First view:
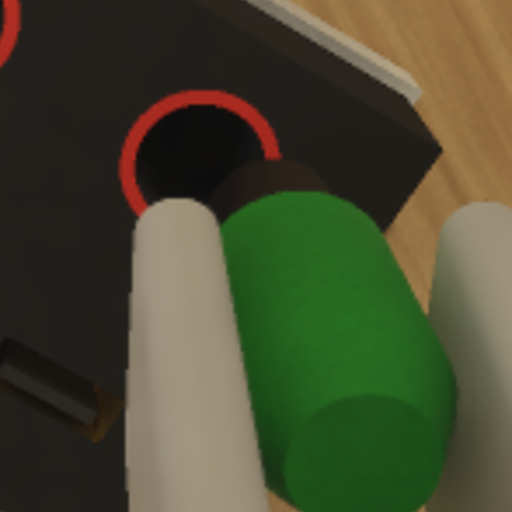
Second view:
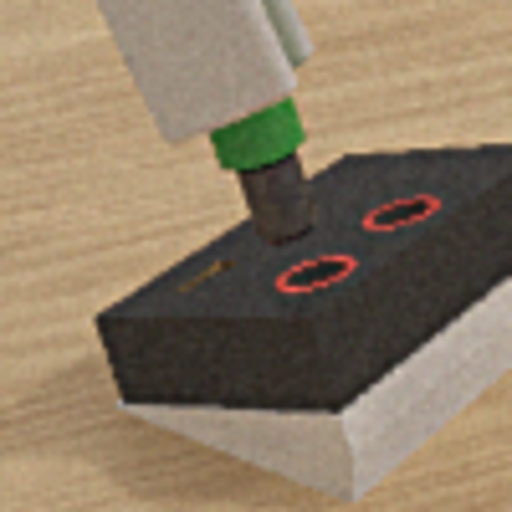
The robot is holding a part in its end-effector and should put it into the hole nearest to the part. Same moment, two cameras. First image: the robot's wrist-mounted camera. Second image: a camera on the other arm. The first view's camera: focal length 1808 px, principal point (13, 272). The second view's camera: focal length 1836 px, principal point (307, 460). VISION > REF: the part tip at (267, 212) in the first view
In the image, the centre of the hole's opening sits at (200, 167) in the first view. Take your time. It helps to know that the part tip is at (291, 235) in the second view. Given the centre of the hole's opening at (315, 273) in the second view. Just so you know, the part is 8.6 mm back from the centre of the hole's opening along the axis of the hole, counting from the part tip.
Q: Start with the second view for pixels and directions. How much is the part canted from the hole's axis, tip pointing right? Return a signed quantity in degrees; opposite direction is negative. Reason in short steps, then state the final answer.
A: Tip at (291, 235)
20 mm back along its center line: (250, 115)
If it were straight, that would be at (254, 113)
The difference has a component of 4.9 px left
At about 6.57 px/mm, that's 4.9 / 6.57 = 0.7 mm
Its back end leans asin(0.7 / 20) = 2° that way, so its tip points right
=> 2
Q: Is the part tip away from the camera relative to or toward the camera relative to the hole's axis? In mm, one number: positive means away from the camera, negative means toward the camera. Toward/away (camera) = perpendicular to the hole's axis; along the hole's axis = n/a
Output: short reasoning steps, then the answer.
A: The second view: tip at (291, 235), hole at (315, 273)
The first view: tip at (267, 212), hole at (200, 167)
Let g be the gap along the axis, d the offset away from the second view's camera, and s the offset to the right in the second view
s ≈ -1.9 mm
In the second view it looks 6.9 mm out along the axis: 0.95 g + 0.31 d = 6.9
In the first view it looks 4.1 mm across the axis (right is positive): -1.0 d + 0.08 s = 4.1
Solving: g = 8.7 mm, d = -4.3 mm
=> -4.3
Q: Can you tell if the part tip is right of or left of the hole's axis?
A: left
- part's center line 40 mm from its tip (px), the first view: (362, 462)
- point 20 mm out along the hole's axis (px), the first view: (223, 251)
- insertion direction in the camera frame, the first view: [0.01, -0.36, 0.93]
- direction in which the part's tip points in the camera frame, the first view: [-0.01, -0.39, 0.92]
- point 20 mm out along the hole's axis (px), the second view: (280, 156)
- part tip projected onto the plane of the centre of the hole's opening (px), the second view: (306, 285)
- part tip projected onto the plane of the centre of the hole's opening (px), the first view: (255, 178)
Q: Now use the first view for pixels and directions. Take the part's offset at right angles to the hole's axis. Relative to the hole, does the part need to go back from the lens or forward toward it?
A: Forward toward the lens, 2.4 mm.
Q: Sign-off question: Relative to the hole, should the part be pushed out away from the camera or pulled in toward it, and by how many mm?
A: In toward the camera, 2.4 mm
